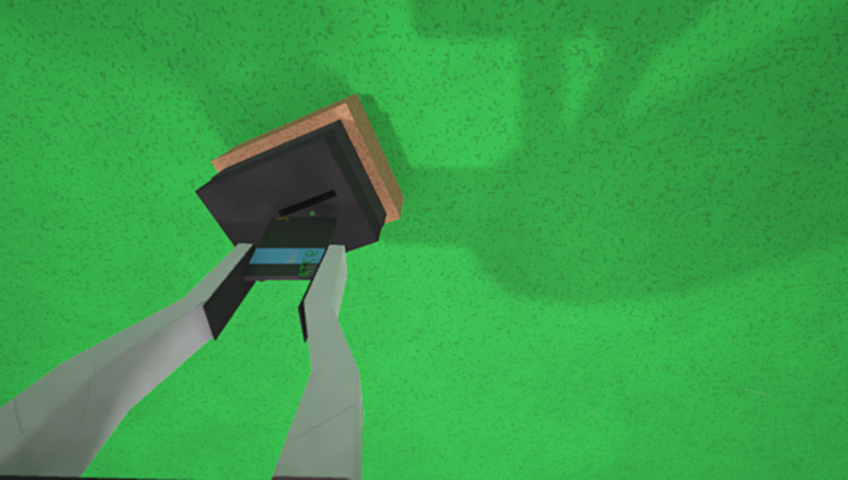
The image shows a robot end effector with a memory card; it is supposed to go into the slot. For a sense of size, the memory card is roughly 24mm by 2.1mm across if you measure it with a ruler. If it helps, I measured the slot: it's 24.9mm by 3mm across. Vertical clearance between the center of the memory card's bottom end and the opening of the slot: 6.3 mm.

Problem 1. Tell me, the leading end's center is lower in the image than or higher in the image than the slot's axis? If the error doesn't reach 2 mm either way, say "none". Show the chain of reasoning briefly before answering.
Leading end at x=304, y=219, slot at x=307, y=203
Gap along the axis ≈ 6.3 mm
Pushed straight in, it lands at x=309, y=212
Its miss has a component of 8.5 px toward the bottom of the picture
Scale that way ≈ 2.38 px/mm
Offset = 8.5 / 2.38 = 3.6 mm
Final answer: lower

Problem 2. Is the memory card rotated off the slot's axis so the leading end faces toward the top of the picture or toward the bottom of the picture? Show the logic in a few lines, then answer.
Leading end at x=304, y=219
30 mm back along its center line: x=283, y=274
If it were straight, that would be at x=277, y=261
The difference has a component of 14.1 px toward the bottom of the picture
At about 2.74 px/mm, that's 14.1 / 2.74 = 5.1 mm
Its back end leans asin(5.1 / 30) = 10° that way, so its leading end points toward the top of the picture
Final answer: up

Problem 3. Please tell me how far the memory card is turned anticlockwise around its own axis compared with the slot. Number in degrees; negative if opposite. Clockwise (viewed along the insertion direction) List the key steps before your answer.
Across its leading end, its midline runs from x=272, y=219 to x=336, y=218
Matched to the slot, that would run from x=277, y=228 to x=332, y=208
So it's rolled about 22° clockwise
Final answer: -22
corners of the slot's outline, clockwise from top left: x=277, y=211, x=333, y=189, x=337, y=196, x=281, y=217
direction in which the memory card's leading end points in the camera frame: [-0.02, -0.63, 0.78]
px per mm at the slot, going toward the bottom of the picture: 2.4
